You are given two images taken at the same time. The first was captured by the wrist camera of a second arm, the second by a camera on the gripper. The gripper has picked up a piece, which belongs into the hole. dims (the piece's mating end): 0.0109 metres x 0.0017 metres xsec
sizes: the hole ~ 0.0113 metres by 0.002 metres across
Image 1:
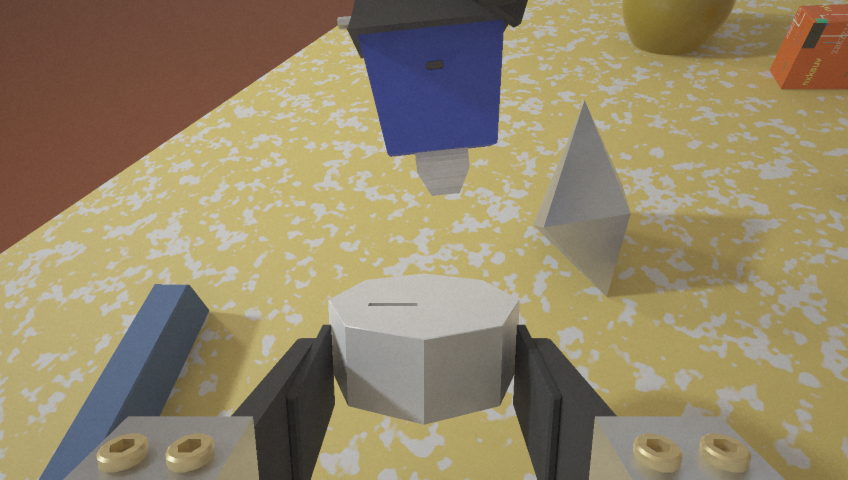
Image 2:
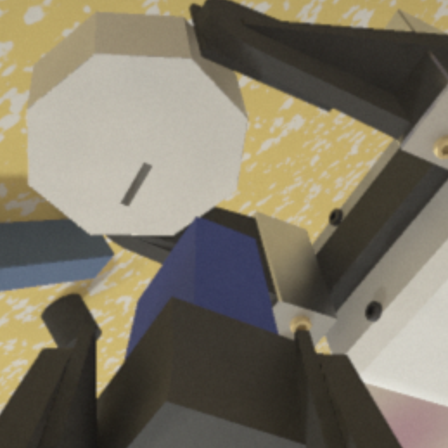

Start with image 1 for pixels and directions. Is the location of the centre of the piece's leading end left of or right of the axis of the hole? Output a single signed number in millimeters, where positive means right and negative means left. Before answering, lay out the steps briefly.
Tip at [445, 194], hole at [392, 304]
Gap along the axis ≈ 25.9 mm
Pushed straight in, it lands at [444, 311]
Its miss has a component of 51.5 px right
Scale that way ≈ 4.42 px/mm
Offset = 51.5 / 4.42 = 11.7 mm
=> 11.7
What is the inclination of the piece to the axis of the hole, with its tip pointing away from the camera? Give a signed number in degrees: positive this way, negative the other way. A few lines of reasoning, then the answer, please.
Tip at [445, 194]
30 mm back along its center line: [430, 45]
If it were straight, that would be at [447, 42]
The difference has a component of 2.1 px farther from the camera
At about 1.08 px/mm, that's 2.1 / 1.08 = 1.9 mm
Its tail end leans asin(1.9 / 30) = 4° that way, so its tip points closer to the camera
=> -4
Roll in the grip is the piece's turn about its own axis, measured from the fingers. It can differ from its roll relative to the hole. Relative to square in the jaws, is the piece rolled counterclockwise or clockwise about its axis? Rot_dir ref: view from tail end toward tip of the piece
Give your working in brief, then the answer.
Across its tip, its midline runs from [431, 196] to [459, 193]
Square in the fingers, that would run from [433, 196] to [457, 192]
So it's rolled about 26° clockwise
=> Clockwise
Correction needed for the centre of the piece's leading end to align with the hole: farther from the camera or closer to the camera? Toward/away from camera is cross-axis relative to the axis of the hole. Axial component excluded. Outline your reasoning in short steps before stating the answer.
Image 1: tip at [445, 194], hole at [392, 304]
Image 2: tip at [195, 232], hole at [136, 184]
Let g be the gap along the axis, d the offset away from image 1's camera, and s the offset to the right in image 1
s ≈ 11.7 mm
In image 1 it looks 22.5 mm out along the axis: 0.94 g + 0.34 d - 0.02 s = 22.5
In image 2 it looks 9.6 mm across the axis (right is positive): -0.89 d + 0.46 s = 9.6
Solving: g = 25.9 mm, d = -4.7 mm
=> Farther
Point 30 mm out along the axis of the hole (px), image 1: [391, 173]
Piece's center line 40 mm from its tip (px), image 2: [189, 437]
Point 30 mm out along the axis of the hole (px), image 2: [141, 287]
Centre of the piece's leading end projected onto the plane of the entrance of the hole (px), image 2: [183, 149]
